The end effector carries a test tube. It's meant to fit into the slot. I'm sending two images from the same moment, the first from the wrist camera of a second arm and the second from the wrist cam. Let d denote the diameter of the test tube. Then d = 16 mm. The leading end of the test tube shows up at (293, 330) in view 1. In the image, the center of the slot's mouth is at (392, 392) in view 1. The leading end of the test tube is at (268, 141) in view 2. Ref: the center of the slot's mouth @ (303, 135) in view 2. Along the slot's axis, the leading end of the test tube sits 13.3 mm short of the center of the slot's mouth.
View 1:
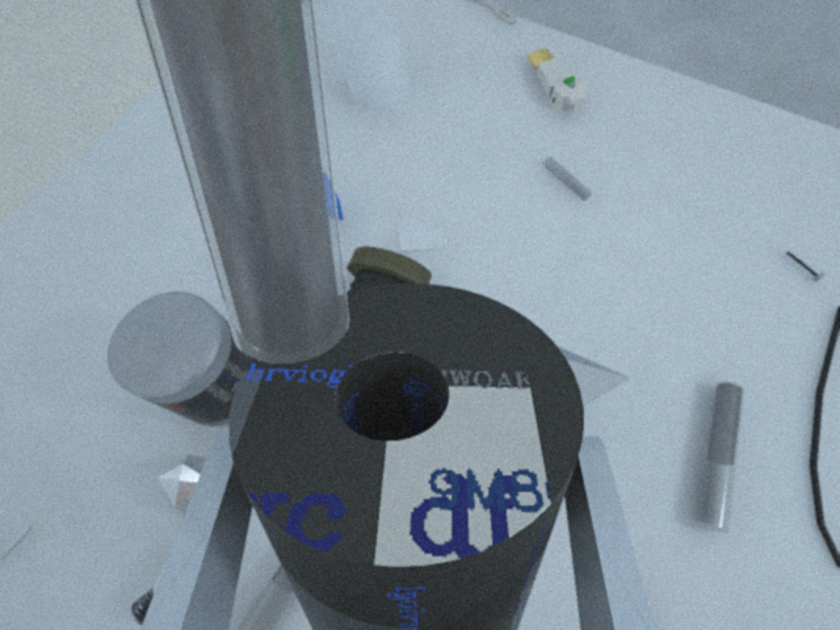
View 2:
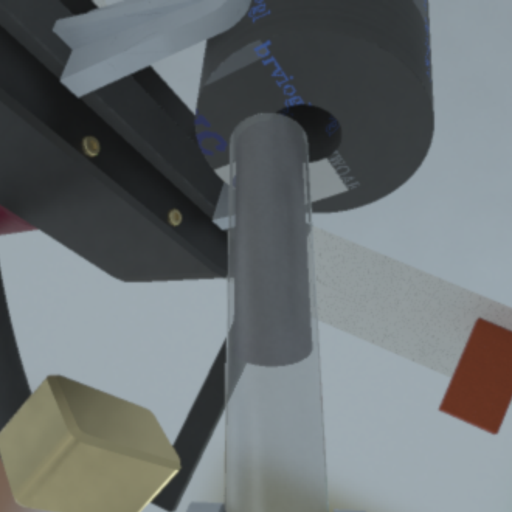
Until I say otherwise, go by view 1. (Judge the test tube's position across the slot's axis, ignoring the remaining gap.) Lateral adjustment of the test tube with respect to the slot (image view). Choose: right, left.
Right
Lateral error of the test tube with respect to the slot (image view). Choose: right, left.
Left
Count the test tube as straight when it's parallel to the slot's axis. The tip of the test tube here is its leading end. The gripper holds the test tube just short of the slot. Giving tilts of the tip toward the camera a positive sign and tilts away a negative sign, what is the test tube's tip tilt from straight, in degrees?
+5°
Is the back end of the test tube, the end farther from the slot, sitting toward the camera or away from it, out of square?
Away from it
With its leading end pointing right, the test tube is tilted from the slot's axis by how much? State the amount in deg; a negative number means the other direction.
-2
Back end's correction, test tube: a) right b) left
b
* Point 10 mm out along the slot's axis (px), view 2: (301, 169)
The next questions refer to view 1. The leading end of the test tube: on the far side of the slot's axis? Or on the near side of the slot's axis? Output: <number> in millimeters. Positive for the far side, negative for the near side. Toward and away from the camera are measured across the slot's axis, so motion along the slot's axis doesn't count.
3.5
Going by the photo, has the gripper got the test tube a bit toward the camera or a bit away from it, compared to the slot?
A bit away from the camera, 3.5 mm.
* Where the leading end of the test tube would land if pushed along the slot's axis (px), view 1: (309, 391)
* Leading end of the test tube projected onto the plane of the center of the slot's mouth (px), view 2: (273, 93)
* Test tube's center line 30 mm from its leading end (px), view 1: (249, 106)
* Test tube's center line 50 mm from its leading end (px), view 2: (273, 358)
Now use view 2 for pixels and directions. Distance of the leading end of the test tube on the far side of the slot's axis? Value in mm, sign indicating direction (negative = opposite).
-11.1
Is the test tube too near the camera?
Yes
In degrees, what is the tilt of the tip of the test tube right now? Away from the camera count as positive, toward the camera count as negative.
+3°
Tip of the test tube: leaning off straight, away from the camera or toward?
Away
